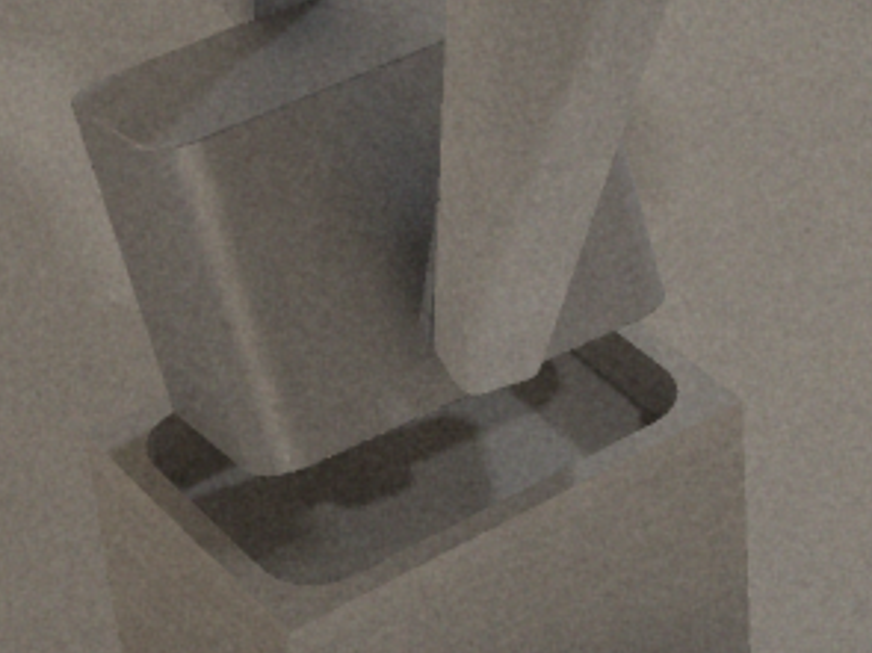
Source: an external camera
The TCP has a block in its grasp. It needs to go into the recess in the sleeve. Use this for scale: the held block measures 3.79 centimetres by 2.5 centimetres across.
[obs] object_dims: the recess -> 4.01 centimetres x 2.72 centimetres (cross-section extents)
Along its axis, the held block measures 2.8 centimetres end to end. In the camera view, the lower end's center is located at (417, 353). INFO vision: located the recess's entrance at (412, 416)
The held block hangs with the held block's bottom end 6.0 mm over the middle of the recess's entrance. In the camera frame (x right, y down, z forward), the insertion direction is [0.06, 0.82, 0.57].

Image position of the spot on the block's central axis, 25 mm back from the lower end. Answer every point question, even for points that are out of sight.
(332, 75)

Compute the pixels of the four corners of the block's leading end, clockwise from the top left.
(160, 403), (553, 233), (683, 301), (264, 488)

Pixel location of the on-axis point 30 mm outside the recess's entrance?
(383, 117)

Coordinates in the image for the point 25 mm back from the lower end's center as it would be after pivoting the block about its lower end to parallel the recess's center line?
(393, 100)

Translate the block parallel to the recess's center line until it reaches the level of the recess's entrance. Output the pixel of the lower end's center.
(423, 410)

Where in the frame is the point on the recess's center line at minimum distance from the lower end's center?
(407, 359)

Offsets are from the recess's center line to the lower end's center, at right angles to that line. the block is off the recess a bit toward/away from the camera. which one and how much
away, 0.8 mm

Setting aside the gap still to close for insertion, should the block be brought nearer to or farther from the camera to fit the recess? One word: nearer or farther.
nearer

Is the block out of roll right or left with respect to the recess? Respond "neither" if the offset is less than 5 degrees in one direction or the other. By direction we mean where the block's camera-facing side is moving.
Left

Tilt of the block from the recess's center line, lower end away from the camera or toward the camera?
Toward

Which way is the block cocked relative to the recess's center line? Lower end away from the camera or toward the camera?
Toward

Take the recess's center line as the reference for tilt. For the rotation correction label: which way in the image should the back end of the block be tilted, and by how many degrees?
Right, 11°

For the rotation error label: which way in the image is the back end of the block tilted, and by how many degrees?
Left, 11°
